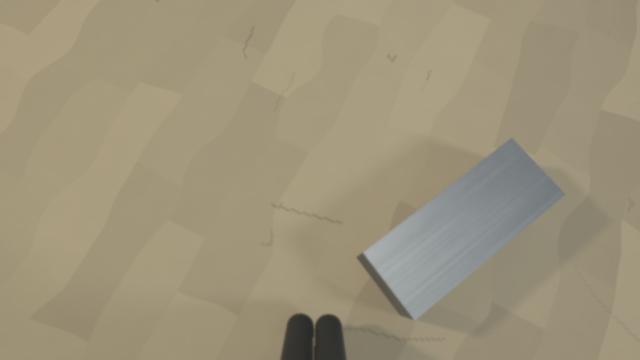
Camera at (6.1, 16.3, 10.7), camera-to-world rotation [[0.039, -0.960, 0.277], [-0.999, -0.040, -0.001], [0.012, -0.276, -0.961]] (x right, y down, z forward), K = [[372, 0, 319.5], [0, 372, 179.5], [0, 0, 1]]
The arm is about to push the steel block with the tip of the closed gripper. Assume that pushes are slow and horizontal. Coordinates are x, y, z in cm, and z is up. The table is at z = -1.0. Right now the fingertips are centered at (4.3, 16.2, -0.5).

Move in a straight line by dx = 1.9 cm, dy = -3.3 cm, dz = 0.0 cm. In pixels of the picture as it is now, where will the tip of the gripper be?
(428, 285)

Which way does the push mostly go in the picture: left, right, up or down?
right

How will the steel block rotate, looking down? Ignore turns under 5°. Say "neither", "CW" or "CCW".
CCW

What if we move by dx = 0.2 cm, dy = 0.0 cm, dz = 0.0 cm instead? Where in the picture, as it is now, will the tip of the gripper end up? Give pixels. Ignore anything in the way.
(312, 344)

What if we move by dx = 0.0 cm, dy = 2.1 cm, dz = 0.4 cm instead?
(236, 352)
